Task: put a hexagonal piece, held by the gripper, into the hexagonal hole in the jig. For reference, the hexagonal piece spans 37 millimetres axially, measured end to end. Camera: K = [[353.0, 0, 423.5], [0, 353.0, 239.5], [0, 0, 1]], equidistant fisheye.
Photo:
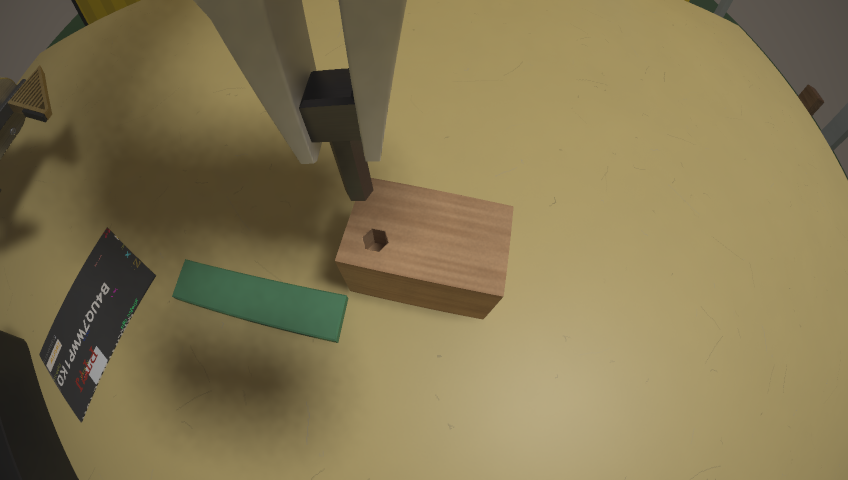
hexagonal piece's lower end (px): [359, 190]
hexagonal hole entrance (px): [375, 239]
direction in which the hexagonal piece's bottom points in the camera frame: [0.00, 0.43, 0.90]
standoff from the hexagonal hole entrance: 17.2 mm
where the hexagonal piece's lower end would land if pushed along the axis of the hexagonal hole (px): [366, 221]
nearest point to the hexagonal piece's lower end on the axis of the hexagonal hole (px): [369, 210]
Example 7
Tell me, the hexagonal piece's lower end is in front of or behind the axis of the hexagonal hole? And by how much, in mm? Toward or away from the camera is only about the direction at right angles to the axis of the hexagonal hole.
behind, 6.9 mm
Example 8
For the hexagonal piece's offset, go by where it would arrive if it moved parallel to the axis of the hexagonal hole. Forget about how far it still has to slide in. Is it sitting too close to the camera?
No
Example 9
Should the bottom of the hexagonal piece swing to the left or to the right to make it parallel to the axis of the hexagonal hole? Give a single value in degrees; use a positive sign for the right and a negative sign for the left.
-2
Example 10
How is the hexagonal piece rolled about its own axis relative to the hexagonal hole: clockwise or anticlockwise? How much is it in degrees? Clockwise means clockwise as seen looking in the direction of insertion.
anticlockwise, 12°
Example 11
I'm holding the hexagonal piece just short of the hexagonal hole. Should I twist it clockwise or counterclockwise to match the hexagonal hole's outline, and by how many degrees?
Clockwise, 12 degrees.
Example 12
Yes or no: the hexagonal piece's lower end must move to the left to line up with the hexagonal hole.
no
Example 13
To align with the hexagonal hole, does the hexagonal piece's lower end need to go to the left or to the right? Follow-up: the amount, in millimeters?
right, 1.6 mm
